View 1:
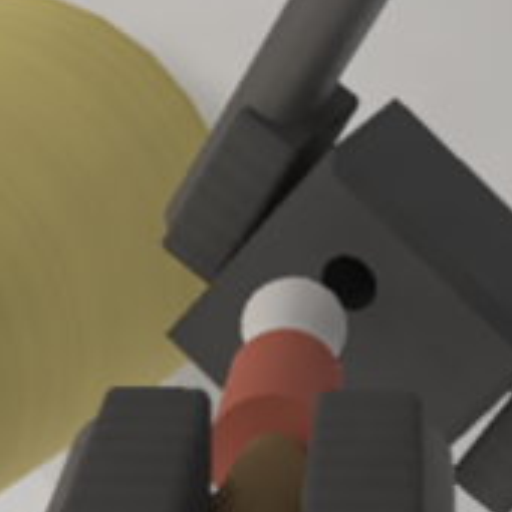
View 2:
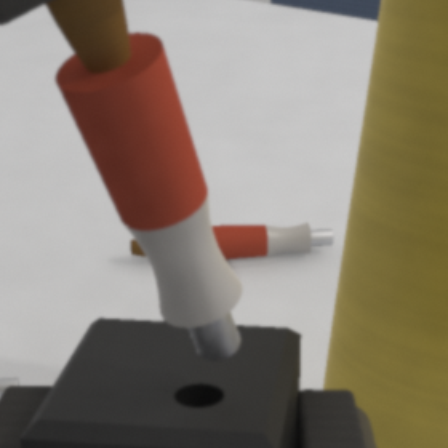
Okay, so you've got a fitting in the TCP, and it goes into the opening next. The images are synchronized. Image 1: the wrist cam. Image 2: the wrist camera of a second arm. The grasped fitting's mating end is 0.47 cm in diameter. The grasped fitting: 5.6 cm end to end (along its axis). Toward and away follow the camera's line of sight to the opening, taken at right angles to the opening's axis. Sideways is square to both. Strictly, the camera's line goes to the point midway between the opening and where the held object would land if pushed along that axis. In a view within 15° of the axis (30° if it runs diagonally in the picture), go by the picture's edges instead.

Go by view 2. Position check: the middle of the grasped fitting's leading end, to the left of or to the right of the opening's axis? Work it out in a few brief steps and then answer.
Tip at (219, 346), opening at (199, 395)
Gap along the axis ≈ 5.1 mm
Pushed straight in, it lands at (220, 388)
Its miss has a component of 21.1 px to the right
Scale that way ≈ 9.36 px/mm
Offset = 21.1 / 9.36 = 2.3 mm
Answer: right
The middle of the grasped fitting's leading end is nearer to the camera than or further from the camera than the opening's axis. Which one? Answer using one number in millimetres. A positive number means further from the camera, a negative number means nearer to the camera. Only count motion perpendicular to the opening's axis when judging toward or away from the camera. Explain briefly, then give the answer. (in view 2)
View 2: tip at (219, 346), opening at (199, 395)
View 1: tip at (298, 300), opening at (348, 283)
Let g be the gap along the axis, d the offset away from view 2's camera, and s the offset to the right in view 2
s ≈ 2.3 mm
In view 2 it looks 5.1 mm out along the axis: 0.88 g + 0.48 d - 0.01 s = 5.1
In view 1 it looks 4.2 mm out along the axis: 0.53 g + 0.83 d + 0.17 s = 4.2
Solving: g = 5.1 mm, d = 1.3 mm
Answer: 1.3
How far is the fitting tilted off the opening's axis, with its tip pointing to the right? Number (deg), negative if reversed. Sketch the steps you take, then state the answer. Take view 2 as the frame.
Tip at (219, 346)
30 mm back along its center line: (123, 99)
If it were straight, that would be at (214, 57)
The difference has a component of 89.8 px to the left
At about 11.09 px/mm, that's 89.8 / 11.09 = 8.1 mm
Its rear end leans asin(8.1 / 30) = 16° that way, so its tip points to the right
Answer: 16
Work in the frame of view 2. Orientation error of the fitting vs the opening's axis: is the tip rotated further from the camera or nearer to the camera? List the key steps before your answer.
If it were straight, the fitting would be seen about 64° from end-on
It's seen about 50° from end-on
Its rear end leans 64 - 50 = 14° nearer to the camera, so its tip points further from the camera
Answer: further
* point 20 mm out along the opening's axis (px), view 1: (253, 374)
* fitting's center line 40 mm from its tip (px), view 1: (268, 493)
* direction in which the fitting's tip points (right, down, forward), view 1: [0.01, -0.32, 0.95]
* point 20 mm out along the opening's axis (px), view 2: (194, 216)
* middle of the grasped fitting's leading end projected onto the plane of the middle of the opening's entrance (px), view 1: (321, 279)
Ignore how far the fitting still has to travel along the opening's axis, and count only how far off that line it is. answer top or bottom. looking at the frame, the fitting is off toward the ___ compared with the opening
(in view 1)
top
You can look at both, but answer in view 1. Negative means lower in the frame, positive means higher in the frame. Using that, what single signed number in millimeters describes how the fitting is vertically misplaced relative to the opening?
+1.9 mm
